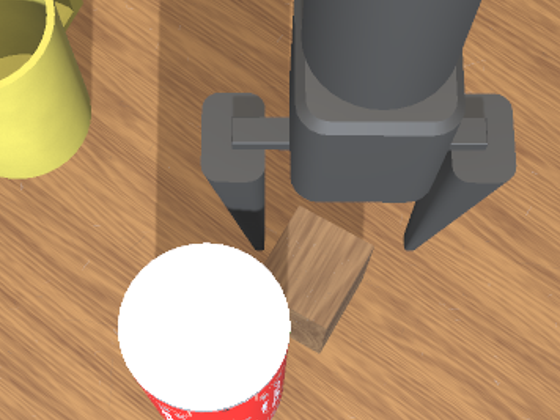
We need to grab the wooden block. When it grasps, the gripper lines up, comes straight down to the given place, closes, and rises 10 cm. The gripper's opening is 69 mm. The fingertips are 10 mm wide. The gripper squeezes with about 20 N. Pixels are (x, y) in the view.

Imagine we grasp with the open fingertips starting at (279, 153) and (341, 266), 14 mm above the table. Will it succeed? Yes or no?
No
